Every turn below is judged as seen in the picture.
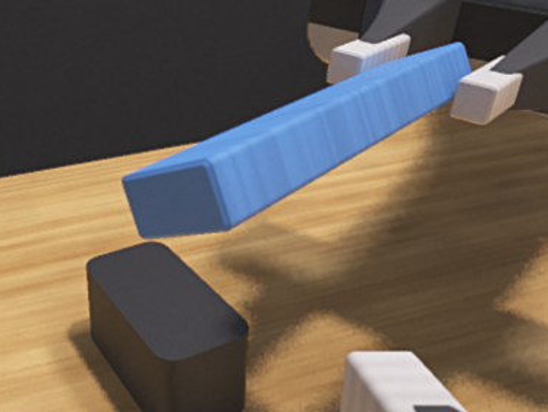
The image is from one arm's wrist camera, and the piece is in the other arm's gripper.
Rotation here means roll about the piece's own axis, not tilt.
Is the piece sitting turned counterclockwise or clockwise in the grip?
counterclockwise
